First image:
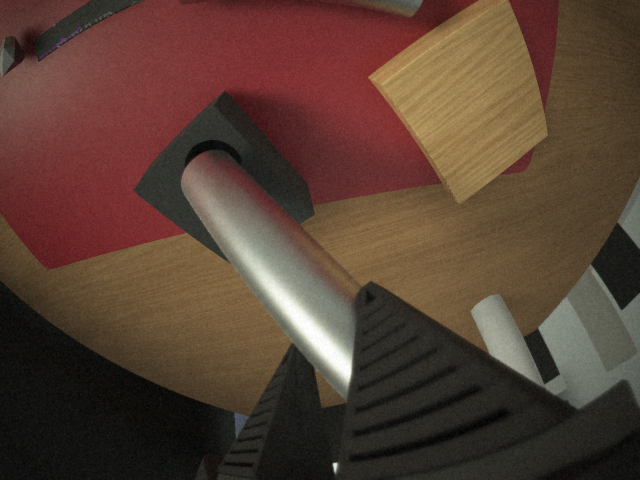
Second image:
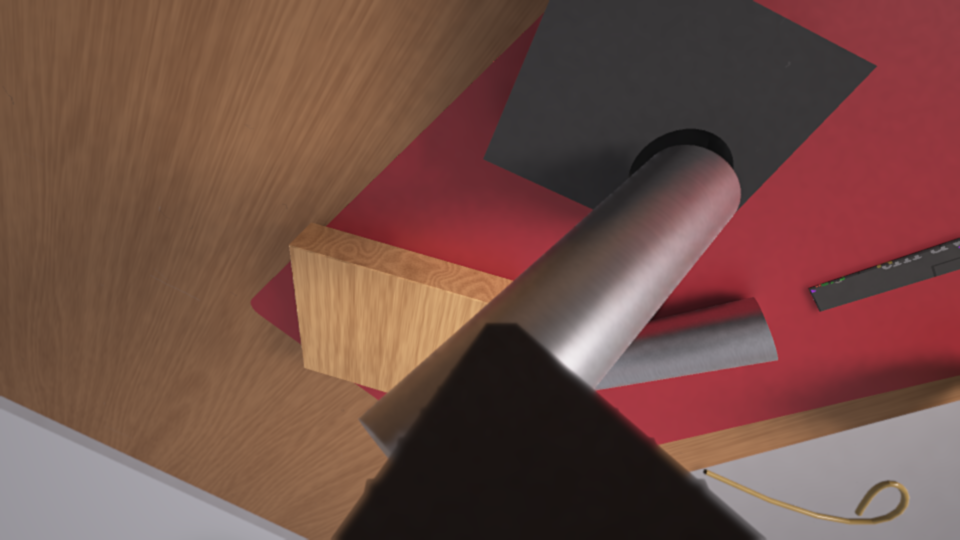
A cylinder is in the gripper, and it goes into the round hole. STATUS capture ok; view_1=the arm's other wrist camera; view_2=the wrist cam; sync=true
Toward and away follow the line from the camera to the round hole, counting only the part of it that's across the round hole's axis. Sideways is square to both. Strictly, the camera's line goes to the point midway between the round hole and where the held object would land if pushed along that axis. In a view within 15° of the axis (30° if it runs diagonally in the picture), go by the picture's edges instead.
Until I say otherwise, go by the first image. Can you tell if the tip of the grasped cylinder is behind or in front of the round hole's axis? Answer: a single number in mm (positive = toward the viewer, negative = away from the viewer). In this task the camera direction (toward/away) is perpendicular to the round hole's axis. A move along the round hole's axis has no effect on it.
0
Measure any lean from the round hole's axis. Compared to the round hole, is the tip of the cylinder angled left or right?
Left.
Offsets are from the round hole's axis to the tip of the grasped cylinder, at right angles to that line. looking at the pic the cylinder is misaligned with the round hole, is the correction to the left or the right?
to the right
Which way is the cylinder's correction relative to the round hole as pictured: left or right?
Right
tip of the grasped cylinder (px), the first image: (208, 177)
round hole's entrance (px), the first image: (213, 167)
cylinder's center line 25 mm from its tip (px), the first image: (232, 206)
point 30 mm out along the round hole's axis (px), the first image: (202, 201)
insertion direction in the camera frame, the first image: [-0.16, -0.69, 0.70]
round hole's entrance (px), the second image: (678, 176)
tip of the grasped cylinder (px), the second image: (687, 190)
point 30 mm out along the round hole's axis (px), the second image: (699, 224)
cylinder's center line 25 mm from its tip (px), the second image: (646, 233)
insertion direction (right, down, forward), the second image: [0.19, -0.61, 0.77]
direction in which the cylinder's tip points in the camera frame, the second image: [0.69, -0.57, 0.45]
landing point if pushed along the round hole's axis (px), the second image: (680, 176)
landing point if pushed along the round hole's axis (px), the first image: (212, 167)
